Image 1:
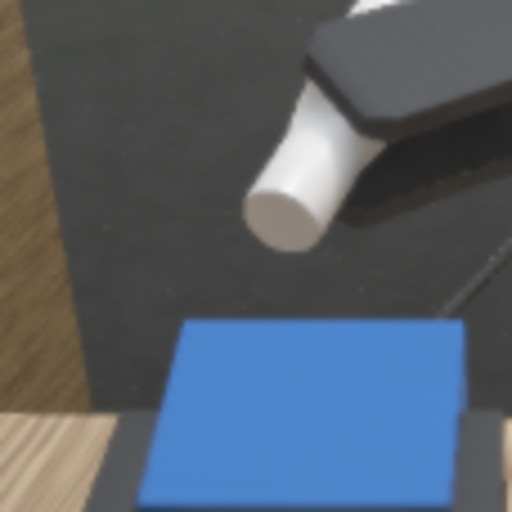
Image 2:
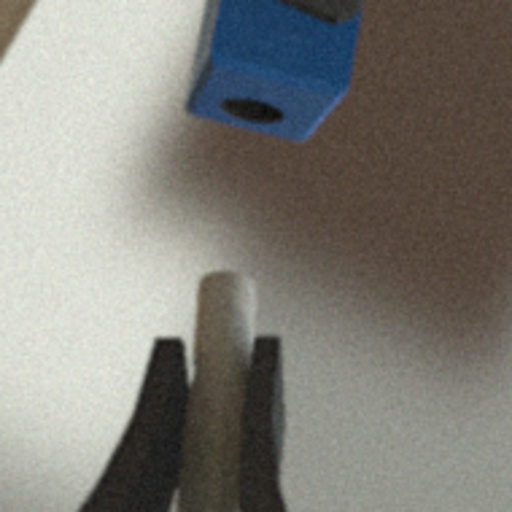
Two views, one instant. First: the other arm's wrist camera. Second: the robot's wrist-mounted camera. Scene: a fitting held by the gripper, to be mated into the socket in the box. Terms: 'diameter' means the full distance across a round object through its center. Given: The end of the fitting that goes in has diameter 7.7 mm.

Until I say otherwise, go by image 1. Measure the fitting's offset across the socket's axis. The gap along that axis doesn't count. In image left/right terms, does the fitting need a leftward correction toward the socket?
No

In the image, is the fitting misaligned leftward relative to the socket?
Yes

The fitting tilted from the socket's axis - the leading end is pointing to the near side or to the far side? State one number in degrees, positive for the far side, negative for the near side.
+8

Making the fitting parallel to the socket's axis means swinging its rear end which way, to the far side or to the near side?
Far side
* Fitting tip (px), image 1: (280, 221)
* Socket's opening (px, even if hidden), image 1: (306, 403)
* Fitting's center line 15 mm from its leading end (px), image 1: (341, 125)
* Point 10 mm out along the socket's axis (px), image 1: (319, 325)
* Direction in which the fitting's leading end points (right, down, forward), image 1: [-0.28, 0.62, -0.73]
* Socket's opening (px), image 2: (252, 111)
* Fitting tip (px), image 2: (226, 283)
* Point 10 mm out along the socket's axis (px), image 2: (239, 180)
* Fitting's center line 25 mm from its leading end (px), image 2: (216, 462)
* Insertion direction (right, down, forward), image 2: [0.15, -0.96, 0.25]
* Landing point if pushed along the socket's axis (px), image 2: (256, 124)
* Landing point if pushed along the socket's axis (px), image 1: (246, 388)

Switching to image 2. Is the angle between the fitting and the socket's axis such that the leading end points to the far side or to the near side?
Far side

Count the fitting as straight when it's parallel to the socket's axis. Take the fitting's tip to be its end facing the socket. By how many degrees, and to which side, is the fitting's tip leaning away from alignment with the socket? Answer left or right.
6 degrees, left

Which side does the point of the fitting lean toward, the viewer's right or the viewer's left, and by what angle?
The viewer's left, 6°
